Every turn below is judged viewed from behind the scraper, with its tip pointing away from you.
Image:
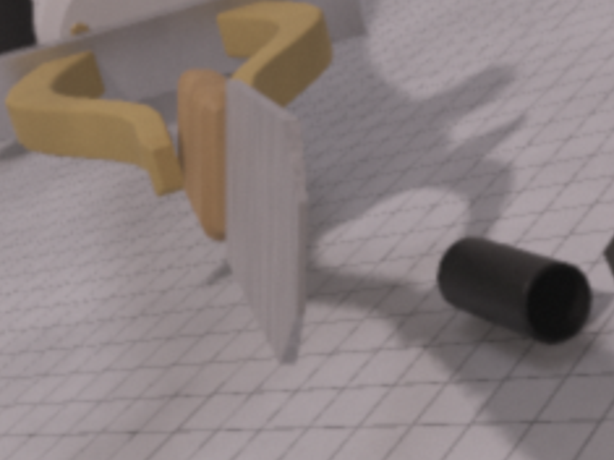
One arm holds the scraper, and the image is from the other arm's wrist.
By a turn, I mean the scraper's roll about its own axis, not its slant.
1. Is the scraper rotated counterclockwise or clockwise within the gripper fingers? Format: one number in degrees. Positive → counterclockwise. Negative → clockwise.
17

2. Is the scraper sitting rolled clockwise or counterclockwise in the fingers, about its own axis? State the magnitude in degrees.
counterclockwise, 17°
